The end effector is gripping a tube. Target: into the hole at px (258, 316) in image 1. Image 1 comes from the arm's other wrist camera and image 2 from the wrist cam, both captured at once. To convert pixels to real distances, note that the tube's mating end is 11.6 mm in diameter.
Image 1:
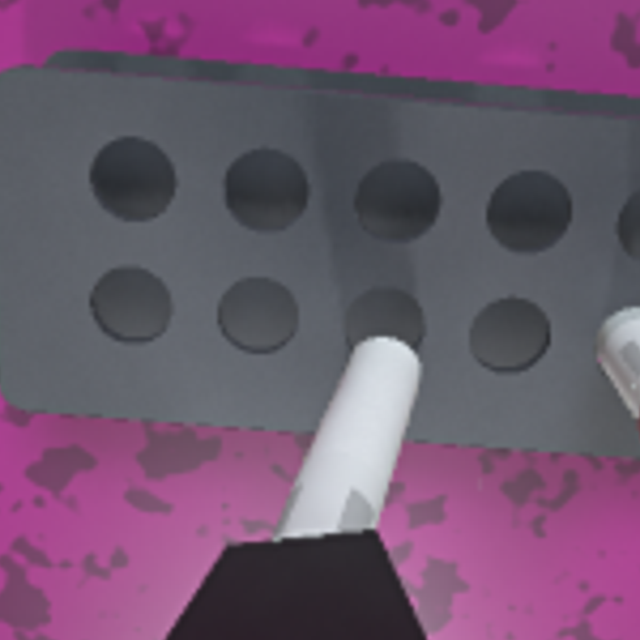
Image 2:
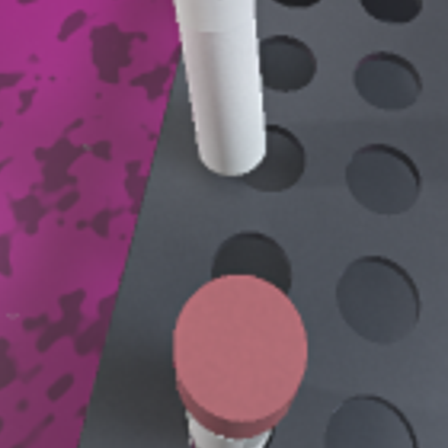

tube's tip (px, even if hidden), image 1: (385, 367)
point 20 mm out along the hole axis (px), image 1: (248, 363)
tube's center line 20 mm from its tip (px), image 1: (360, 436)
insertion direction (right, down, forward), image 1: [0.01, -0.36, 0.93]
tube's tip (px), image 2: (233, 150)
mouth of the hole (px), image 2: (283, 62)
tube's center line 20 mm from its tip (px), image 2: (222, 66)
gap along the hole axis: 1.5 mm
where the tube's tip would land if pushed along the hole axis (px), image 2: (232, 154)
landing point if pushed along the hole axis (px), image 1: (385, 363)
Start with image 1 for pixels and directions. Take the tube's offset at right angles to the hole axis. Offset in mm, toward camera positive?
-7.3 mm
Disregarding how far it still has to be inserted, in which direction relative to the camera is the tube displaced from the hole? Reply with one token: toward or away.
away
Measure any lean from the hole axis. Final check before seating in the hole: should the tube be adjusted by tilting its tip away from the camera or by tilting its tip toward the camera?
It should be adjusted by tilting its tip 8° away from the camera.
